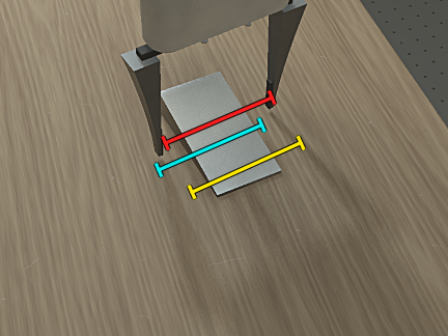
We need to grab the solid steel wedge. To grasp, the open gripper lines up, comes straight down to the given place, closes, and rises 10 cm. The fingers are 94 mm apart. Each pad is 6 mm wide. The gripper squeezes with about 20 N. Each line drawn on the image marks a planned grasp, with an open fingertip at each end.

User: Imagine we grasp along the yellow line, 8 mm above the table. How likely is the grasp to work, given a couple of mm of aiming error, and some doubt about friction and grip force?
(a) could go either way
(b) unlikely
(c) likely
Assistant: b
